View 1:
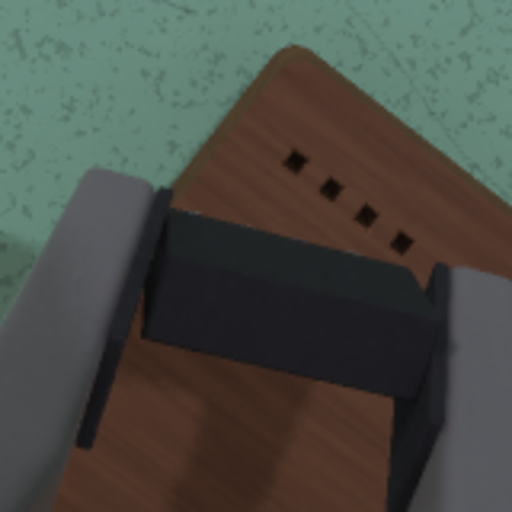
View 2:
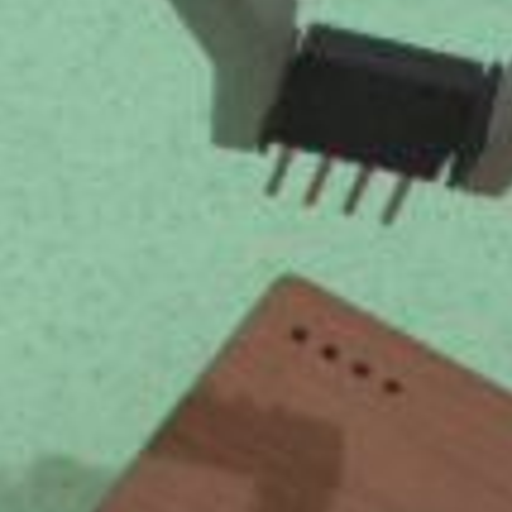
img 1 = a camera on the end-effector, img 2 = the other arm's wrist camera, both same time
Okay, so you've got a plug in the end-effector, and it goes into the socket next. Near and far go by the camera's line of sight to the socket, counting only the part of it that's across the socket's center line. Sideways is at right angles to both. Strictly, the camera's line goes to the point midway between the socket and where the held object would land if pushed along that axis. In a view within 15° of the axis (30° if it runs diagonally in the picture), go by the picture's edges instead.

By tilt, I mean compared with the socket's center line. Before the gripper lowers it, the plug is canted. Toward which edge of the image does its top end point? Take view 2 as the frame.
Right

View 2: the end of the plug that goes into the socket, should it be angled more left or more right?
right

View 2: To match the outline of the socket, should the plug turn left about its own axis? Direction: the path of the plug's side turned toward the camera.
Yes

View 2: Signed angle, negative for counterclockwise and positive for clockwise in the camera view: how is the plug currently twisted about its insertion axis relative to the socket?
-21°

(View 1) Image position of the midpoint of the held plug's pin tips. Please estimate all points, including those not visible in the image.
(270, 240)

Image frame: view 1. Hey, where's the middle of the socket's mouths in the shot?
(349, 204)

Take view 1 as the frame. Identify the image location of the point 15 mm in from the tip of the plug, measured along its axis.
(283, 287)

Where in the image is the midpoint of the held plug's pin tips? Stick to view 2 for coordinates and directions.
(327, 205)

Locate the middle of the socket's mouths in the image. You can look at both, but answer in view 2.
(345, 360)

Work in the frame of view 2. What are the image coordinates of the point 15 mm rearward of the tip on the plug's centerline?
(364, 124)

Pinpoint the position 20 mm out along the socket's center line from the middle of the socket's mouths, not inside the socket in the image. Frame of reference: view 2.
(386, 270)

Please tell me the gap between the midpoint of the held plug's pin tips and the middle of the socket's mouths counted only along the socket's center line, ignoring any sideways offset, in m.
0.029

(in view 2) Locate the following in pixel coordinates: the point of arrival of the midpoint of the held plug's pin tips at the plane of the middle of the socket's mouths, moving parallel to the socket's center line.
(275, 339)

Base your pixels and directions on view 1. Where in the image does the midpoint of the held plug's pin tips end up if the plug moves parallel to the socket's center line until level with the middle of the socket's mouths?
(263, 172)
